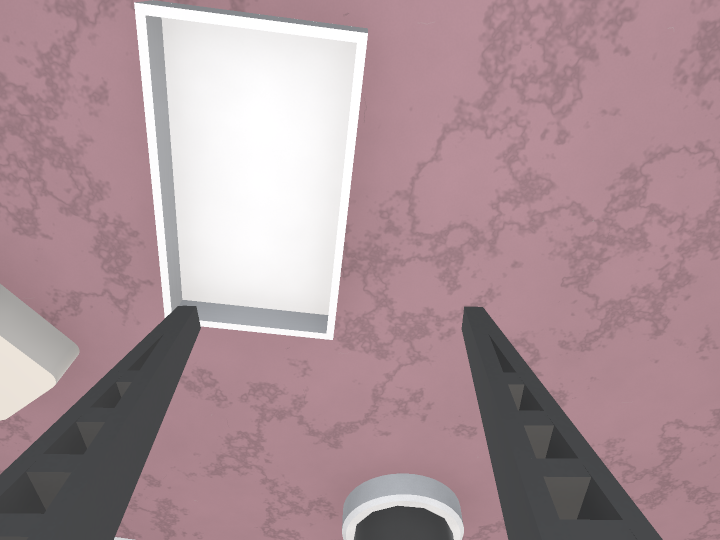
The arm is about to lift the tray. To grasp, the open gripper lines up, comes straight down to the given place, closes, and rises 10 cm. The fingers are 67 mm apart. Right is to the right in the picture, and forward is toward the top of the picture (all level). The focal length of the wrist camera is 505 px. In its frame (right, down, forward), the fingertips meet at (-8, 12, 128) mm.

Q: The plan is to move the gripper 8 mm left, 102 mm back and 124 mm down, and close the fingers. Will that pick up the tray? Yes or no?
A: No

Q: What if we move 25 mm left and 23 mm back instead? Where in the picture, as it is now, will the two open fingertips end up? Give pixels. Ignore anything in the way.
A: (122, 384) and (362, 385)

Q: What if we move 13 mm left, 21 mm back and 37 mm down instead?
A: (201, 303) and (400, 303)

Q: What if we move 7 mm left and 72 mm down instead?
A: (235, 204) and (412, 204)
